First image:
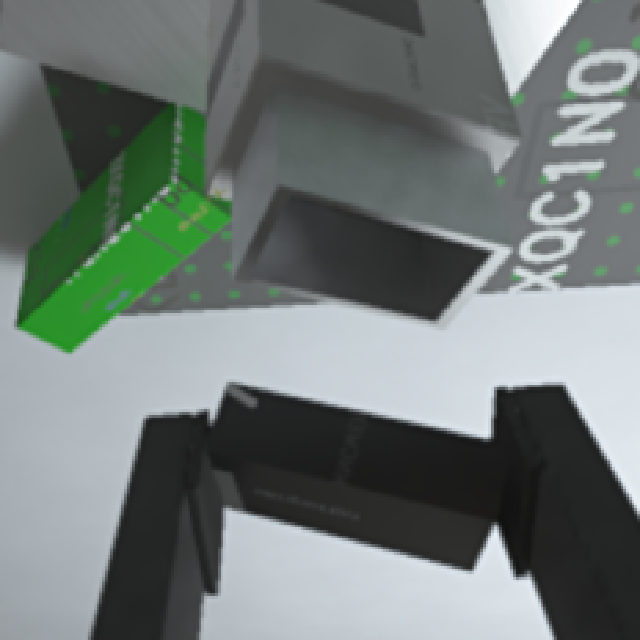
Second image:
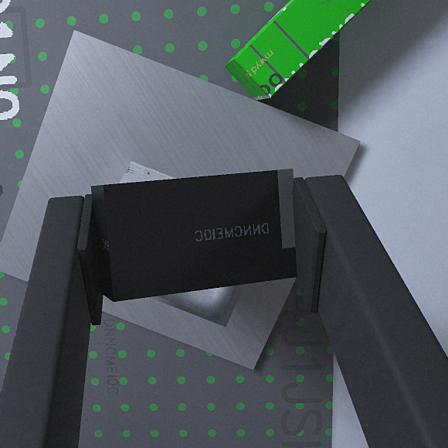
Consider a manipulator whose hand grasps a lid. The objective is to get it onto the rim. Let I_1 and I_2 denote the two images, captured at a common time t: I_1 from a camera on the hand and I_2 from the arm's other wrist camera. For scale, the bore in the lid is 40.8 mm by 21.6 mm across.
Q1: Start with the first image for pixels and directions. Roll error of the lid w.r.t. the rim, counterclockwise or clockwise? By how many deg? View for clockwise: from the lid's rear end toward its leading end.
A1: Counterclockwise, 25°
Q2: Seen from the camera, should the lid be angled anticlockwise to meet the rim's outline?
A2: No
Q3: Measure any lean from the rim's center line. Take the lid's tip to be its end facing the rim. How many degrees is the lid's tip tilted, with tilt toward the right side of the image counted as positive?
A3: 20°
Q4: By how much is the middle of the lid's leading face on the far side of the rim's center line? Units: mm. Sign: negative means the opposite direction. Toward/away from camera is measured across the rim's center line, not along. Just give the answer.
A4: 15.7
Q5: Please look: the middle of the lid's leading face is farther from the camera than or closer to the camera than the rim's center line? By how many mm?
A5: Farther, 15.7 mm
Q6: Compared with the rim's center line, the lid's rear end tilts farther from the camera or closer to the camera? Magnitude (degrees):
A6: Farther, 5°
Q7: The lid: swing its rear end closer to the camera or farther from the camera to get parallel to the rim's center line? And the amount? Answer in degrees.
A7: Closer, 5°
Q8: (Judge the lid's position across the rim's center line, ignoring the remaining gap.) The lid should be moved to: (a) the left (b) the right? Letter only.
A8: b
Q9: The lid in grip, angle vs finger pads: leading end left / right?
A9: Right
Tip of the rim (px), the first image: x=369, y=264
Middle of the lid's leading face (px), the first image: x=363, y=445
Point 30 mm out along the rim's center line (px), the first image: x=388, y=418
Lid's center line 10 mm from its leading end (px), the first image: x=347, y=500
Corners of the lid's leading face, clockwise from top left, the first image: x=228, y=379, x=513, y=443, x=488, y=505, x=246, y=446
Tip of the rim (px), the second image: x=174, y=269
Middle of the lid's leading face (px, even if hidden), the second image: x=184, y=229
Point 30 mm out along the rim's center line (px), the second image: x=178, y=303
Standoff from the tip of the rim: 24.2 mm
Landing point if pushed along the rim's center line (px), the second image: x=180, y=213
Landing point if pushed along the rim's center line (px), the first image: x=352, y=330
